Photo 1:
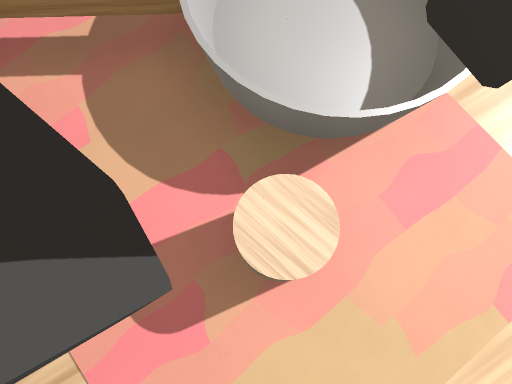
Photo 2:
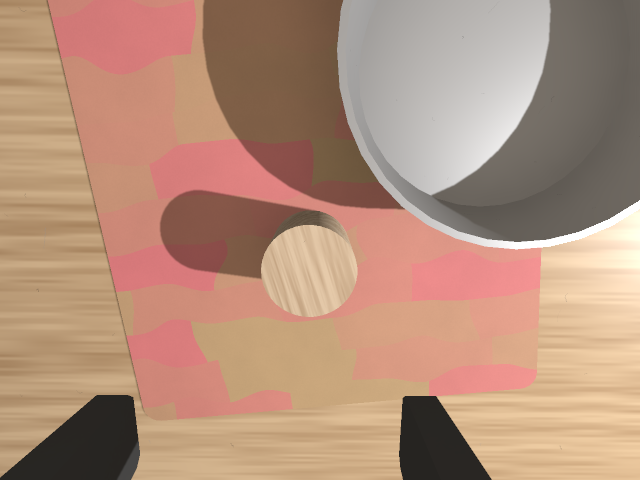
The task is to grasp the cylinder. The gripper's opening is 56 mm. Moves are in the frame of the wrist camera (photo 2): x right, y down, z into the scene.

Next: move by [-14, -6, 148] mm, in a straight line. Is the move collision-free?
No.

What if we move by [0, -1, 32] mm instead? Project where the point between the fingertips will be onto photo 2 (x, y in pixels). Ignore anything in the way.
[283, 370]

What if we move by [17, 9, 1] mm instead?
[350, 464]

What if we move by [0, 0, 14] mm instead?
[276, 399]

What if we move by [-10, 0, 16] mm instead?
[237, 395]

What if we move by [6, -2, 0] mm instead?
[299, 415]

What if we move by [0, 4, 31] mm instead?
[283, 388]

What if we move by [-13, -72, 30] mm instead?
[239, 128]
